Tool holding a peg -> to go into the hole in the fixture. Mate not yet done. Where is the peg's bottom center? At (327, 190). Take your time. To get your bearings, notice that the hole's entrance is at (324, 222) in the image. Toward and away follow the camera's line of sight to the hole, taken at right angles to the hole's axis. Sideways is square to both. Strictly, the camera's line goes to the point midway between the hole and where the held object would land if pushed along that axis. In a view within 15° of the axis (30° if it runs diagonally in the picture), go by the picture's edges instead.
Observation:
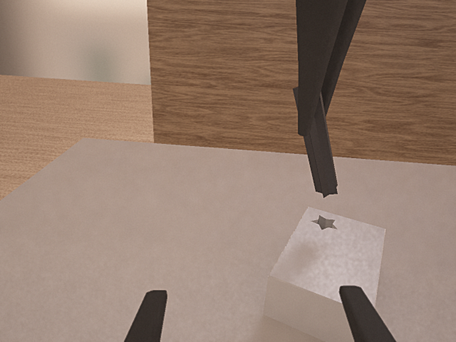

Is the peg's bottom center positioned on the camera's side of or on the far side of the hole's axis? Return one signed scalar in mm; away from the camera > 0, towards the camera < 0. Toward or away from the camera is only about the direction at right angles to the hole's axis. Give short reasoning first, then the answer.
Bottom at (327, 190), hole at (324, 222)
Gap along the axis ≈ 25.4 mm
Pushed straight in, it lands at (320, 225)
Its miss has a component of 3.6 px towards the camera
Scale that way ≈ 0.85 px/mm
Offset = 3.6 / 0.85 = 4.2 mm
=> -4.2
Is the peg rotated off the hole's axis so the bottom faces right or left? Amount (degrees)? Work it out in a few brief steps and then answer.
Bottom at (327, 190)
30 mm back along its center line: (319, 148)
If it were straight, that would be at (337, 143)
The difference has a component of 16.6 px left
At about 1.87 px/mm, that's 16.6 / 1.87 = 8.9 mm
Its rear end leans asin(8.9 / 30) = 17° that way, so its bottom points right
=> right, 17°
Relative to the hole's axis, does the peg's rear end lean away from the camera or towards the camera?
towards
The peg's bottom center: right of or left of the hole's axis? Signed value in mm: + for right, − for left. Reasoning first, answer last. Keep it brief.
Bottom at (327, 190), hole at (324, 222)
Gap along the axis ≈ 25.4 mm
Pushed straight in, it lands at (320, 225)
Its miss has a component of 4.0 px left
Scale that way ≈ 1.65 px/mm
Offset = 4.0 / 1.65 = 2.4 mm
=> -2.4
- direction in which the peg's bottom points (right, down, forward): [0.31, 0.80, 0.51]
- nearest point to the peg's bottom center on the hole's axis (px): (332, 188)
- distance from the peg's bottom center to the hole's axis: 4.9 mm
